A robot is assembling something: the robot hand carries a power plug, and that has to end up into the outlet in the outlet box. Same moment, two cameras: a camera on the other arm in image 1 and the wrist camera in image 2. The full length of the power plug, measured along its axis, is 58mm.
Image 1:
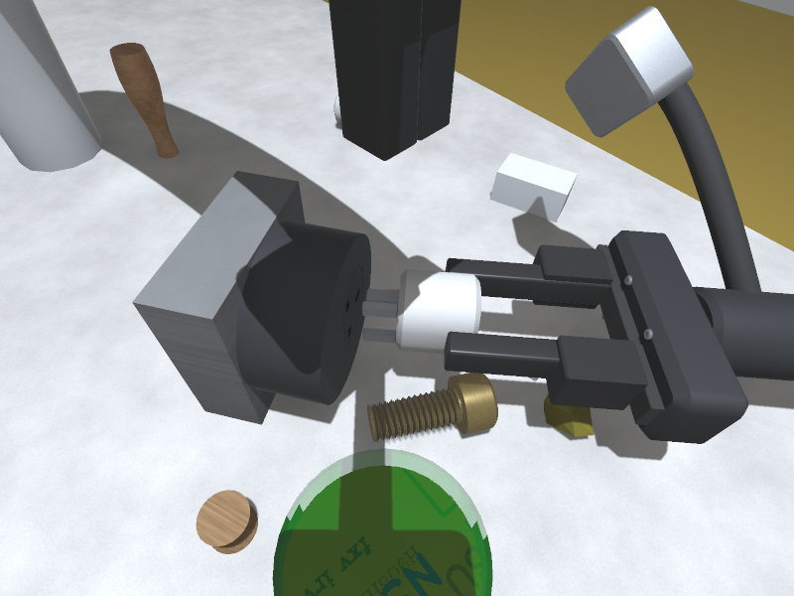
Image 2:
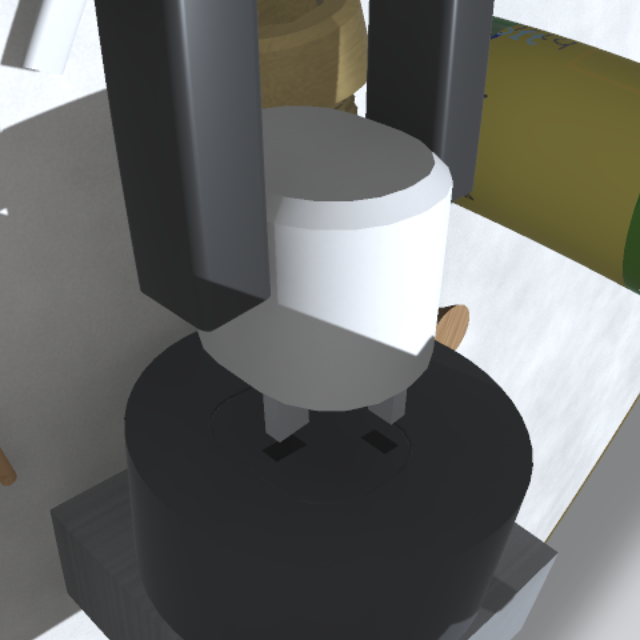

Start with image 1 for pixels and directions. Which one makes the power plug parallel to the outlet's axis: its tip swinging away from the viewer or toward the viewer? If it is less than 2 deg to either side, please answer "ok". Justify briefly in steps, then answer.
If it were straight, the power plug would be seen about 80° from end-on
It's seen about 85° from end-on
Its tail end leans 85 - 80 = 5° away from the viewer, so its tip points toward the viewer
So: Away

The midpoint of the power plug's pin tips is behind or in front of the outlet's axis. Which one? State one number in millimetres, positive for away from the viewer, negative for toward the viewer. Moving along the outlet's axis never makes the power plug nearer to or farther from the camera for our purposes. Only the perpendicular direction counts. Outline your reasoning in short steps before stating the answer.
Image 1: tip at [364, 307], outlet at [353, 305]
Image 2: tip at [314, 410], outlet at [310, 432]
Let g be the gap along the axis, d the offset away from image 1's camera, and s the offset downward in image 1
s ≈ -0.1 mm
In image 1 it looks 5.9 mm out along the axis: 0.98 g + 0.2 d = 5.9
In image 2 it looks 0.2 mm across the axis (right is positive): -1.0 d + 0.05 s = 0.2
Solving: g = 6.1 mm, d = -0.2 mm
So: -0.2

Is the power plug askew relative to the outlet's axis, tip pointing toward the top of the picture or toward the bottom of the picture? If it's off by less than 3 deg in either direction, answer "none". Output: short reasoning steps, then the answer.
Tip at [364, 307]
50 mm back along its center line: [459, 314]
If it were straight, that would be at [459, 326]
The difference has a component of 11.7 px toward the top of the picture
At about 1.93 px/mm, that's 11.7 / 1.93 = 6.1 mm
Its tail end leans asin(6.1 / 50) = 7° that way, so its tip points toward the bottom of the picture
So: Down
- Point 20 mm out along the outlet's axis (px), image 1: [390, 312]
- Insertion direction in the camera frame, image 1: [-0.98, -0.19, 0.11]
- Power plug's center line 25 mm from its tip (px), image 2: [313, 311]
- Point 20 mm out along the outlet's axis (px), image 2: [320, 352]
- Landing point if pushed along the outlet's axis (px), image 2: [311, 433]
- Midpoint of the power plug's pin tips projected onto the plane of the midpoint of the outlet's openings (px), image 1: [353, 305]
